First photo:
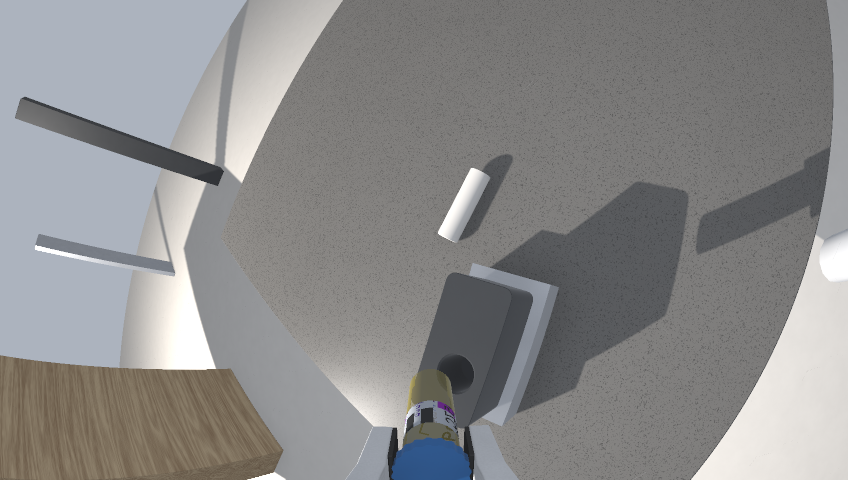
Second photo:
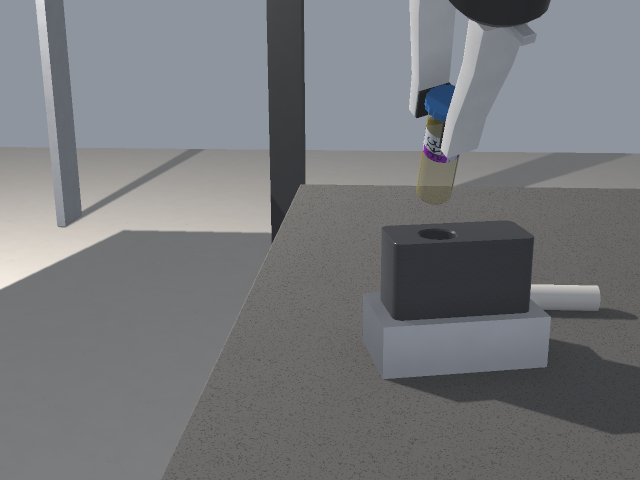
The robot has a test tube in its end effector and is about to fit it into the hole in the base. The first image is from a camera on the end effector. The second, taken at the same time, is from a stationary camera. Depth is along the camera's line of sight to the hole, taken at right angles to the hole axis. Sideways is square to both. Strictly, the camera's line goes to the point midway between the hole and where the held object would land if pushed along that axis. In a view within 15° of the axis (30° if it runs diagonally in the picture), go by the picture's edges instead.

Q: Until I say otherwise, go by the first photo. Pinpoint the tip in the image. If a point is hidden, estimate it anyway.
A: (430, 386)
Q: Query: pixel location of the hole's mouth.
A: (455, 373)
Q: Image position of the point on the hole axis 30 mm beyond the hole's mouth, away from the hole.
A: (433, 380)
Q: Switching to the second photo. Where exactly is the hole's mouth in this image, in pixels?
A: (437, 234)
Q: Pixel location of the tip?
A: (433, 192)
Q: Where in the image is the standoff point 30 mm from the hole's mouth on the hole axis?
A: (439, 194)
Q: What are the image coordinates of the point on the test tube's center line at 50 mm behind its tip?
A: (442, 142)
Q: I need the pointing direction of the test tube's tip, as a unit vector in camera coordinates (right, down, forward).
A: [-0.02, 0.64, 0.77]
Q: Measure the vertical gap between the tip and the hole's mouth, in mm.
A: 32 mm
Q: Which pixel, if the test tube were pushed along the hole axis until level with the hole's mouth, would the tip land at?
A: (432, 234)
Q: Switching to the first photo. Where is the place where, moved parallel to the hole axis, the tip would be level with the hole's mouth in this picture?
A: (453, 378)
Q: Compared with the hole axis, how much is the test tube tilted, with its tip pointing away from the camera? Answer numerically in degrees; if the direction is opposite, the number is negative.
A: 24
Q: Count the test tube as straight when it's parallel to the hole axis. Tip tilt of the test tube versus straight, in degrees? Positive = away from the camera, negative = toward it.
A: +24°
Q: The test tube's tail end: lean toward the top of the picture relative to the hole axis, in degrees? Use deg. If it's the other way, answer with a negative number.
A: -24
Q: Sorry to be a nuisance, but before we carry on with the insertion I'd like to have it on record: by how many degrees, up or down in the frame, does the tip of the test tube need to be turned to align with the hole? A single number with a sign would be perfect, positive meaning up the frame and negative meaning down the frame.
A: -24°
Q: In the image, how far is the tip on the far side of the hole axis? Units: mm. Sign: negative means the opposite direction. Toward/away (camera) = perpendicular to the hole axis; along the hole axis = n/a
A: 3
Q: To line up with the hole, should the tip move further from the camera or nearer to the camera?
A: Nearer
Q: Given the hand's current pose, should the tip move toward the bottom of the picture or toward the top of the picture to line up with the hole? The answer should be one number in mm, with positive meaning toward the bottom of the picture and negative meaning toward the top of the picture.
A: -3
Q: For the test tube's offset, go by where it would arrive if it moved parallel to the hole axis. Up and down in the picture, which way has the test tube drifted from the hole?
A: Down
